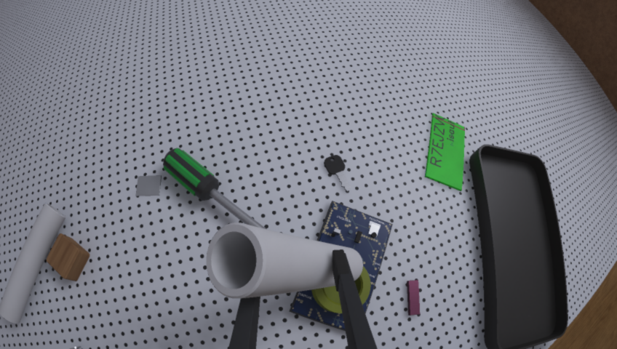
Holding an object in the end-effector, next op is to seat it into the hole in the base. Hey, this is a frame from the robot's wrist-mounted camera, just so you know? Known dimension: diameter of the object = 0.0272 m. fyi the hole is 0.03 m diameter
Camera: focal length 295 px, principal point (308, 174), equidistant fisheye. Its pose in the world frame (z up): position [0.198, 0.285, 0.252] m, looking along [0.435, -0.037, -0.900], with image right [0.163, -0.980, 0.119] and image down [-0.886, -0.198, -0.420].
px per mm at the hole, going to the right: 1.3
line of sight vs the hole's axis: 14°
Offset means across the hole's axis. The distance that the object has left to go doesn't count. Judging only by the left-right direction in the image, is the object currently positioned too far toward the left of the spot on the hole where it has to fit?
Yes
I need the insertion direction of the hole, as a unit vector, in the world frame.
[0.00, 0.00, -1.00]
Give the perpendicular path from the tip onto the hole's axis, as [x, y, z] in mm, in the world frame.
[-13.3, -3.6, 0.0]
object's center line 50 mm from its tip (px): (319, 264)
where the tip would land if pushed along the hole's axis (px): (340, 267)
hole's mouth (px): (343, 284)
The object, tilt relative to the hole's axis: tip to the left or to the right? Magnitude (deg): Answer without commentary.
right, 31°
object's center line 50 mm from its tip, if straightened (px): (365, 253)
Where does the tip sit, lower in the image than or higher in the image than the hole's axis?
higher
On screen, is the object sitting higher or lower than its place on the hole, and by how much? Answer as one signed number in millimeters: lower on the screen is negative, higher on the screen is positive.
+14 mm
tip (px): (345, 265)
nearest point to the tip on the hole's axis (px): (347, 283)
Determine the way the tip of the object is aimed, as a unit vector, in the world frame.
[0.19, -0.49, -0.85]
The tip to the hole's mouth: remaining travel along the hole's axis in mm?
Can't tell exactly when looking along the axis: roughly 5 to 30 mm. A side view would help.
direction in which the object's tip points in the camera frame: [0.41, 0.29, 0.86]
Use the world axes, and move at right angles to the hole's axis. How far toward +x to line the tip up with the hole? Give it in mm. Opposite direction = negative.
-13
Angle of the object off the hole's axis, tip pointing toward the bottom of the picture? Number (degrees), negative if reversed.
-6
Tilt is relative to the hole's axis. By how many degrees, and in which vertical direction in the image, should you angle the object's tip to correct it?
6° down
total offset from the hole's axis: 14 mm
